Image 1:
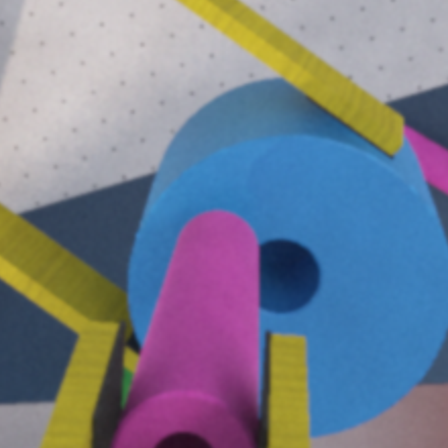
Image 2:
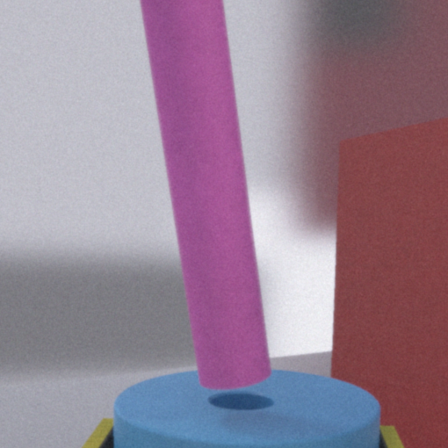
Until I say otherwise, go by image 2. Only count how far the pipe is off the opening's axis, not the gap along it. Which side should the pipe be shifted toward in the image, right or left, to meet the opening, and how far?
Right, 1.6 mm
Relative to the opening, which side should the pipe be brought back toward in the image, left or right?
Right
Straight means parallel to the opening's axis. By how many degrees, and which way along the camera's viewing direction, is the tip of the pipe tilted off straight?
4° away from the camera
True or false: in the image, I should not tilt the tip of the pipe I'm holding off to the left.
False
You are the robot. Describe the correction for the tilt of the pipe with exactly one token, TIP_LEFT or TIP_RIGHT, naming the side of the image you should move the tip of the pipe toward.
TIP_LEFT
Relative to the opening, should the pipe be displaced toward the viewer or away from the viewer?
Away from the viewer
